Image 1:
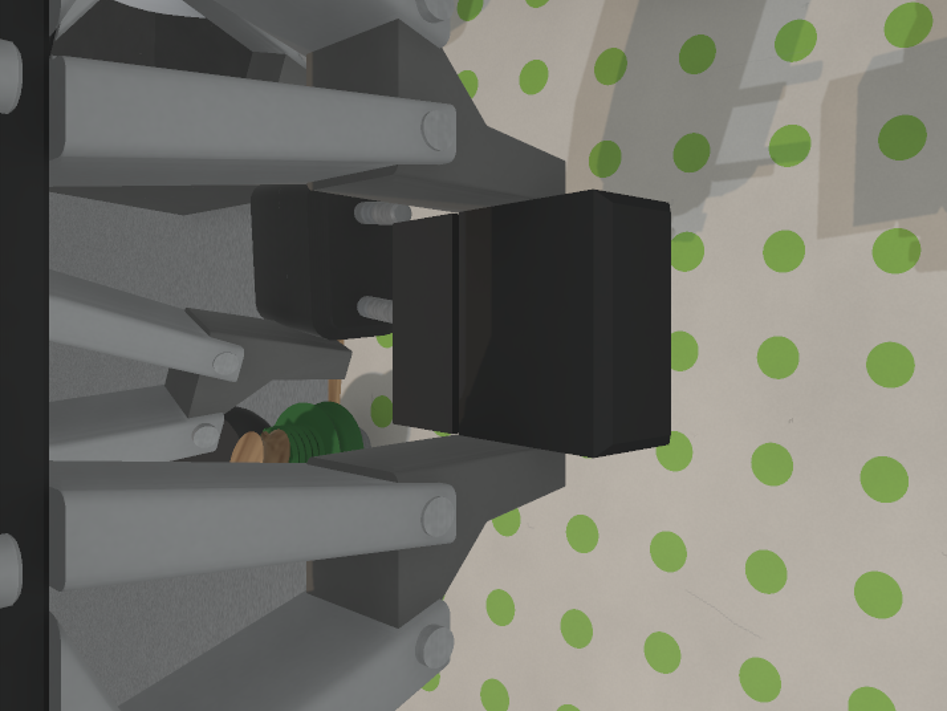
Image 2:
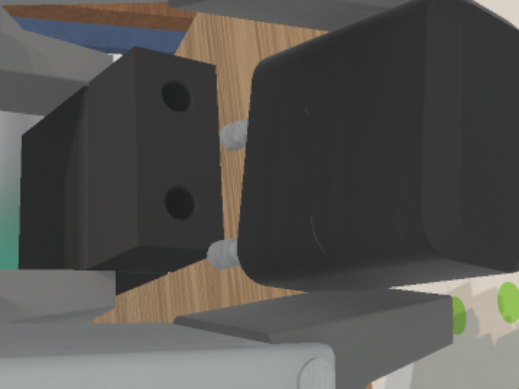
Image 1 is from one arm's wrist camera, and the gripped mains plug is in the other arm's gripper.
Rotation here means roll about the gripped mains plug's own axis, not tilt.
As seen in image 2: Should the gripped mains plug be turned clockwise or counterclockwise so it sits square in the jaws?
Counterclockwise
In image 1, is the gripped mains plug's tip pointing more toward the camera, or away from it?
Toward
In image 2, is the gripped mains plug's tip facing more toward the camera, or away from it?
Away
